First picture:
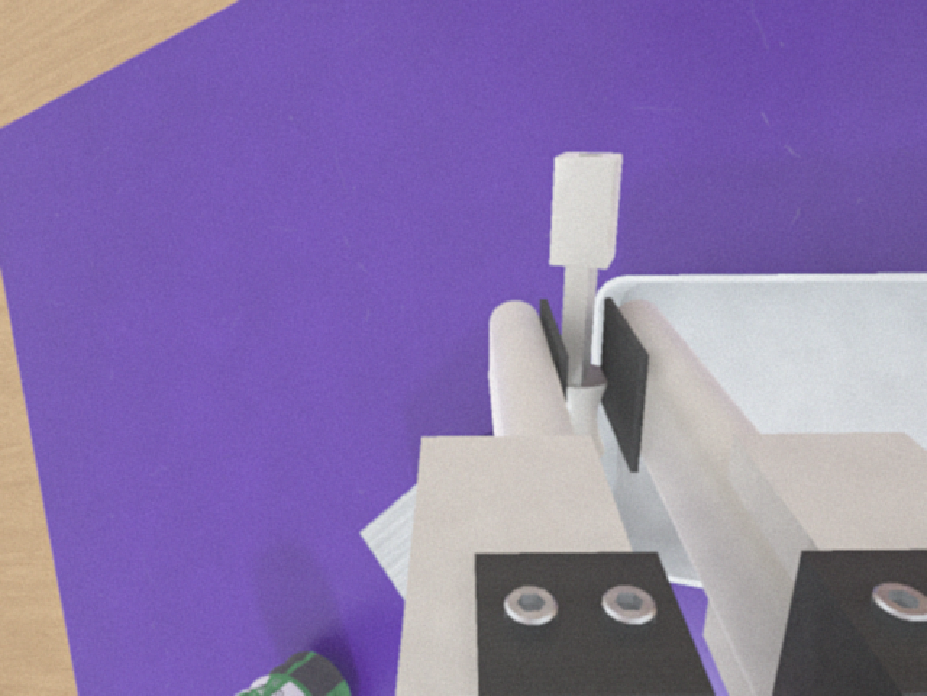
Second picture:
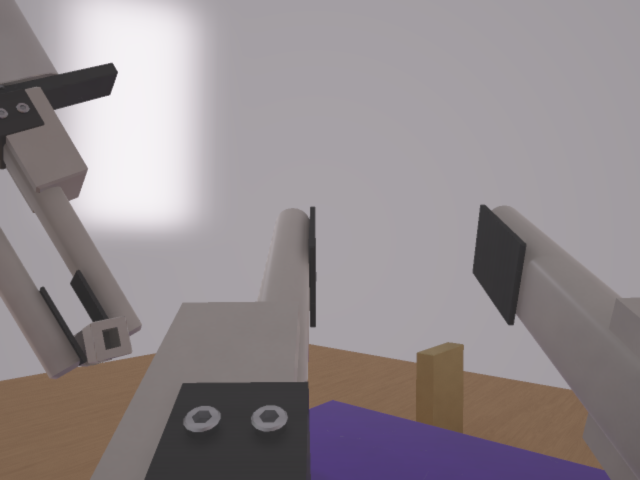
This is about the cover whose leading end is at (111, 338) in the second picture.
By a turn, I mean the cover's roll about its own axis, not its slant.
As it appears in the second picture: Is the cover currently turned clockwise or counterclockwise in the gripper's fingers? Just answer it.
clockwise
